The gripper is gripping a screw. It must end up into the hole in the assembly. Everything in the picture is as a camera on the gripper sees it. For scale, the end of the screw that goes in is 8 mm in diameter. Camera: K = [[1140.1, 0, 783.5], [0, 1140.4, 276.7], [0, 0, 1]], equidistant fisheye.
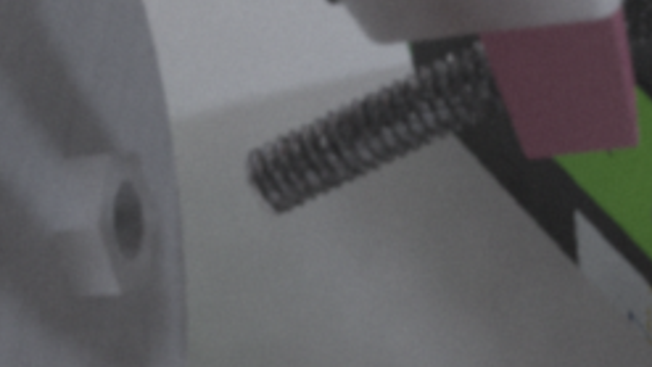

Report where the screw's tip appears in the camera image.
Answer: (263, 184)

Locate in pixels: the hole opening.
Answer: (128, 220)

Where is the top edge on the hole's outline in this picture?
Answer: (126, 180)

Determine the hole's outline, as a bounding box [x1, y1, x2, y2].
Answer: [113, 180, 143, 260]

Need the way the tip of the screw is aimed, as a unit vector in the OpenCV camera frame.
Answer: [-0.92, 0.38, 0.02]

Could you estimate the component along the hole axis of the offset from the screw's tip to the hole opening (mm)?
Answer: 17 mm

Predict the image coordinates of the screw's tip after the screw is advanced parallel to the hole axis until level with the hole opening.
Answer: (125, 196)

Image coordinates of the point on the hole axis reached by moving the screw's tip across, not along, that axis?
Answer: (265, 210)

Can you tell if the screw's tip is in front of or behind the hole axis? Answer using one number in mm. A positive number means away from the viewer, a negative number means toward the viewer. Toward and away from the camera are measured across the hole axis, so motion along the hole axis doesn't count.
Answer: 0

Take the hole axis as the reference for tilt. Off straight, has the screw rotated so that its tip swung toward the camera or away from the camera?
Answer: Away from the camera

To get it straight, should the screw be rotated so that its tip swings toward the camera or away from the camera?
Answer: Toward the camera

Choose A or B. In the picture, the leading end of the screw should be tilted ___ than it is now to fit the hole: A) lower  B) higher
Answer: B

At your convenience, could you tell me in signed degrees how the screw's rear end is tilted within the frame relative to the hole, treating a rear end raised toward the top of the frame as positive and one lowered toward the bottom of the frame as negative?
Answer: +20°
